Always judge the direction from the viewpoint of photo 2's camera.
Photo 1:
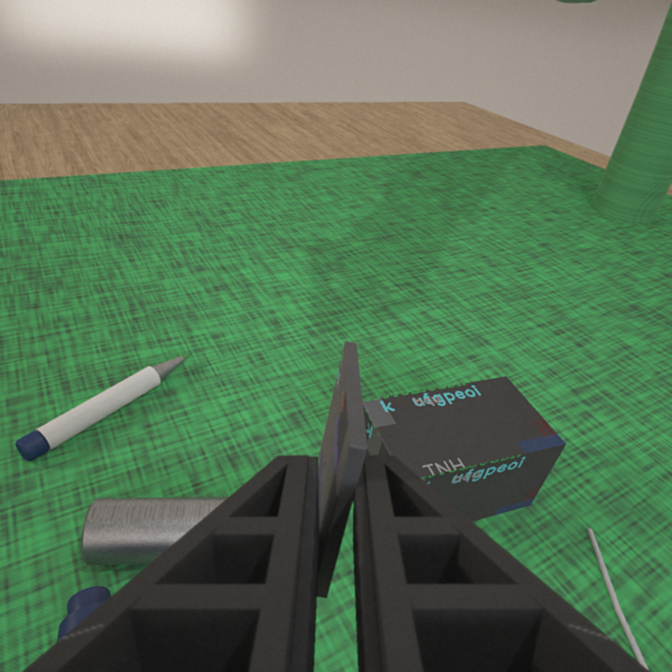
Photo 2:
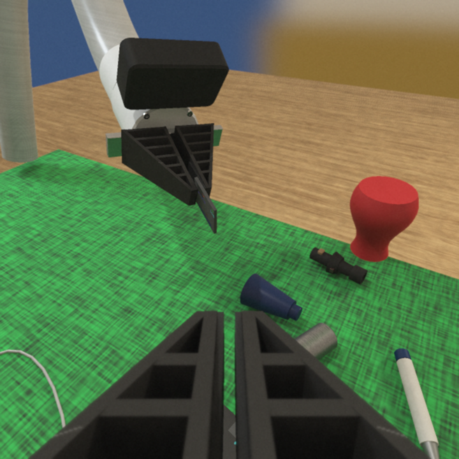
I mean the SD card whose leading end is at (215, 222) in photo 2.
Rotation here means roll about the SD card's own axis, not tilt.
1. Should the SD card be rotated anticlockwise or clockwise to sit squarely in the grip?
clockwise
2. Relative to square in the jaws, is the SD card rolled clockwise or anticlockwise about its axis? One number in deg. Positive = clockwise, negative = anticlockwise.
-12
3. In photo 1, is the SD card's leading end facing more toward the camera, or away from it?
away
